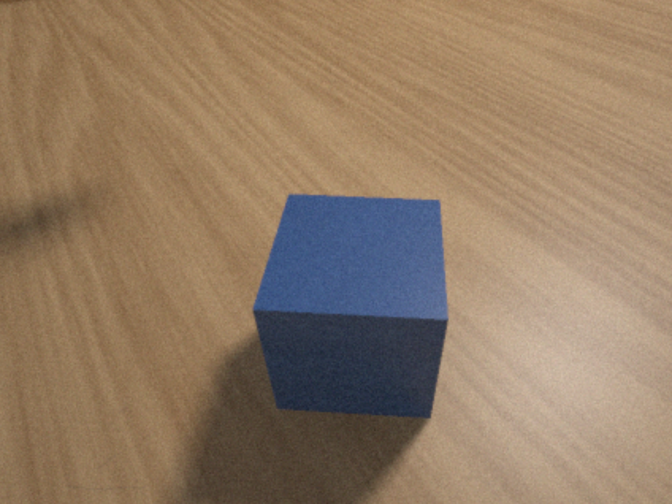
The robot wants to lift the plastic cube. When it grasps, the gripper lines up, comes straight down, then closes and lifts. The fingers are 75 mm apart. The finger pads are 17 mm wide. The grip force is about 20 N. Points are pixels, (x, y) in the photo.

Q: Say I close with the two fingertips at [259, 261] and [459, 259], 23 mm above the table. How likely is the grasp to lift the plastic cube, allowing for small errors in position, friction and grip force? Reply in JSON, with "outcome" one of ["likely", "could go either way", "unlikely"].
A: {"outcome": "likely"}
